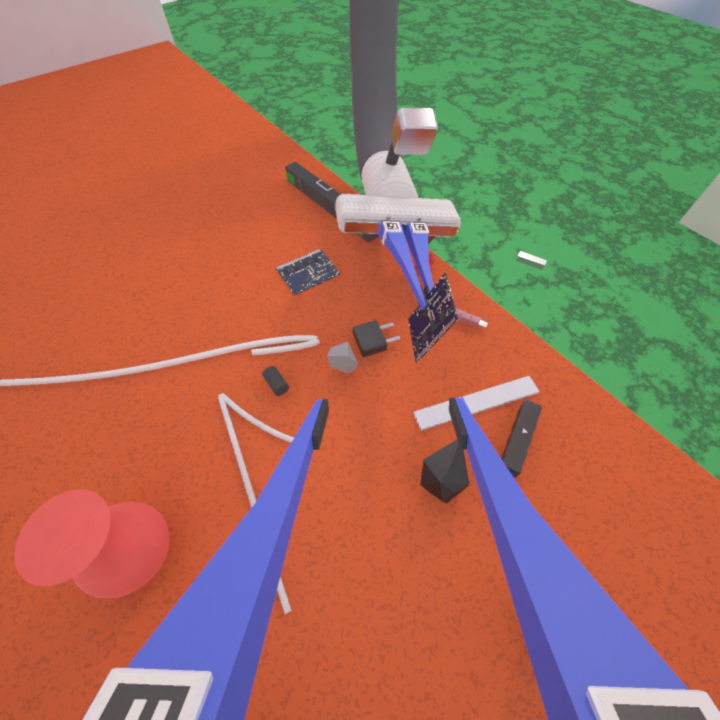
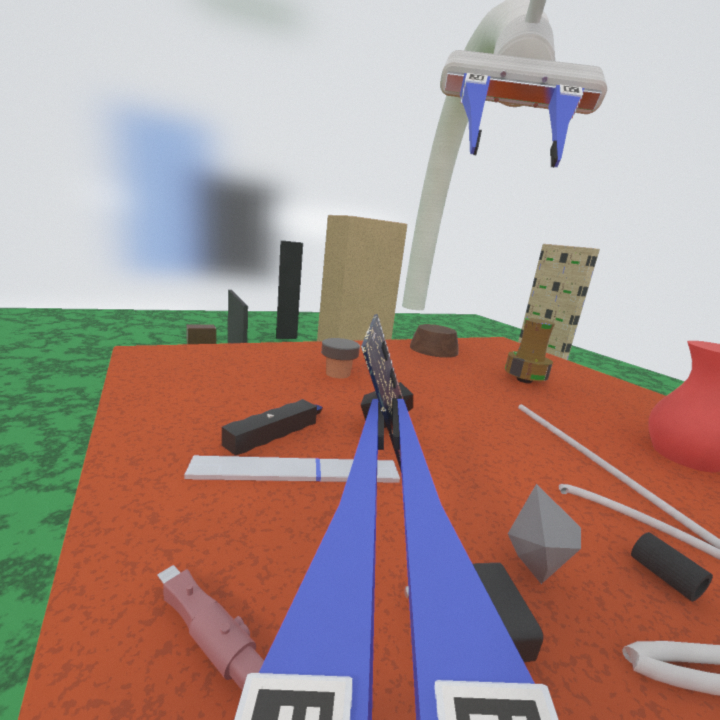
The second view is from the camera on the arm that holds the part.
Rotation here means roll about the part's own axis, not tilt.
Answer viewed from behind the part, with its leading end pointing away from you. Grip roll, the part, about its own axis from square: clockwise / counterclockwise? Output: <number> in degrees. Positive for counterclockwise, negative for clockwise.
15
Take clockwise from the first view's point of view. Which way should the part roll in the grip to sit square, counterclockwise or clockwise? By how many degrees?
Counterclockwise, 15 degrees
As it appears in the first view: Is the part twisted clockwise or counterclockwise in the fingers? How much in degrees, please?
Clockwise, 15 degrees
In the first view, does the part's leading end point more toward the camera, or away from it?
Toward
